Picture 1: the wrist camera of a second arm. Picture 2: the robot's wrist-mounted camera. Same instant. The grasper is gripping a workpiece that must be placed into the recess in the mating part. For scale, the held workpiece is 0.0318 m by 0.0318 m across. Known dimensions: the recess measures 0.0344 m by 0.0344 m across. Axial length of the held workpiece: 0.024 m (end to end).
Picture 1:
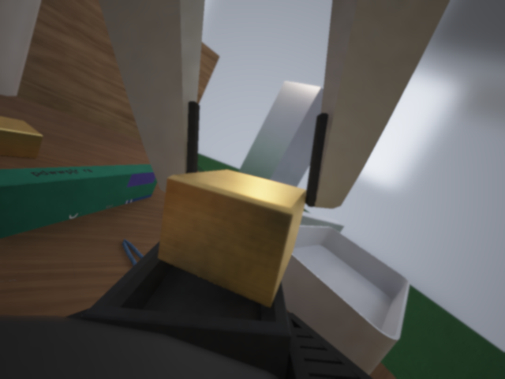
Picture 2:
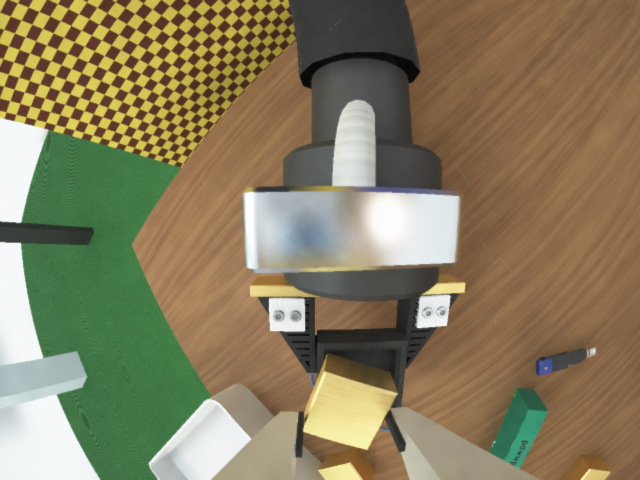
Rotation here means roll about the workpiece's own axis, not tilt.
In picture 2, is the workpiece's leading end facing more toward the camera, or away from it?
Away

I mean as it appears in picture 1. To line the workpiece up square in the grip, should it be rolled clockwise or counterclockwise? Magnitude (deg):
Counterclockwise, 19°
